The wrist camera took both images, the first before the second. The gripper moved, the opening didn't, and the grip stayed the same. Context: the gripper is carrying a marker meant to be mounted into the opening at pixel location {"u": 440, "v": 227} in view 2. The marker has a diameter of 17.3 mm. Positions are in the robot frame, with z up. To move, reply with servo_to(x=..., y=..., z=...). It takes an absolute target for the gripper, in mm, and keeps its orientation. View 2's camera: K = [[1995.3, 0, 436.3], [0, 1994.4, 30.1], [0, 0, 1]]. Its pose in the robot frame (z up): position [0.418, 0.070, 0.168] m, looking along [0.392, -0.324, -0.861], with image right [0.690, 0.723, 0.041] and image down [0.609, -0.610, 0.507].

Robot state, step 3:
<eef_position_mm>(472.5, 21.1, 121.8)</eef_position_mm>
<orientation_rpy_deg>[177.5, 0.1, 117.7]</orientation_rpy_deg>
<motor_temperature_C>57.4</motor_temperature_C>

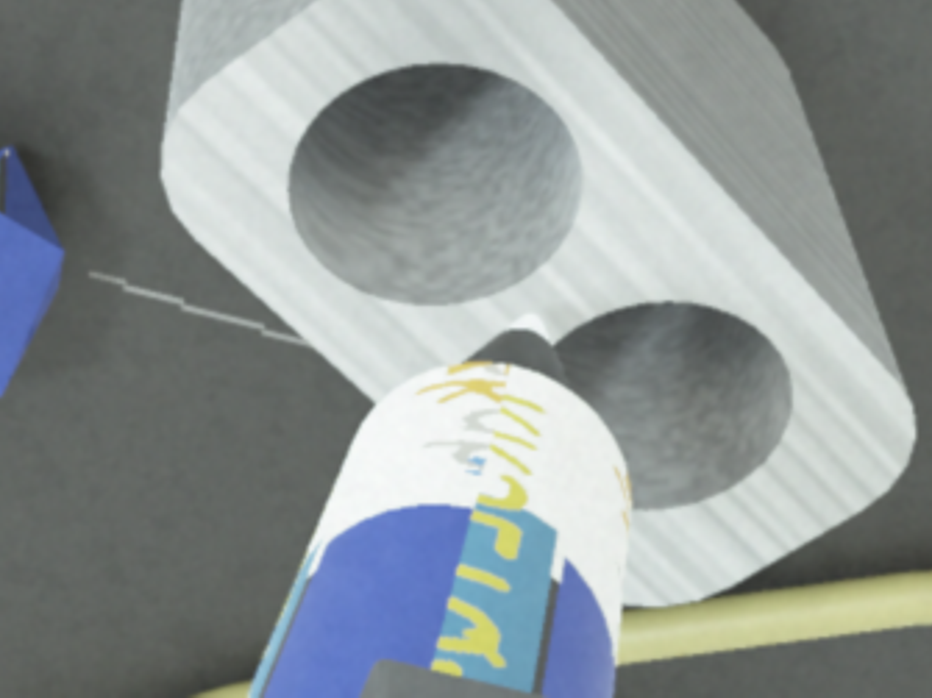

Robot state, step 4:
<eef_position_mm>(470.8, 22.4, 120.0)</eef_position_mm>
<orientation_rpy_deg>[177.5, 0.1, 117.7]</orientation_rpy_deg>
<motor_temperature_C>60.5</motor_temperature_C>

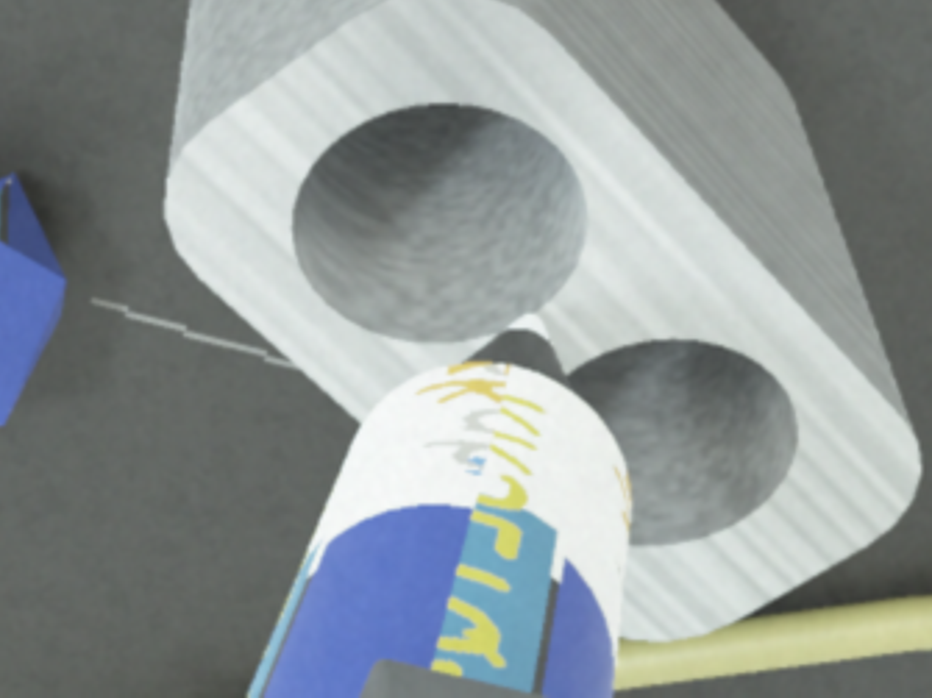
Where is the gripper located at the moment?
(470.8, 22.4, 120.0)

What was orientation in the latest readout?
[177.5, 0.1, 117.7]
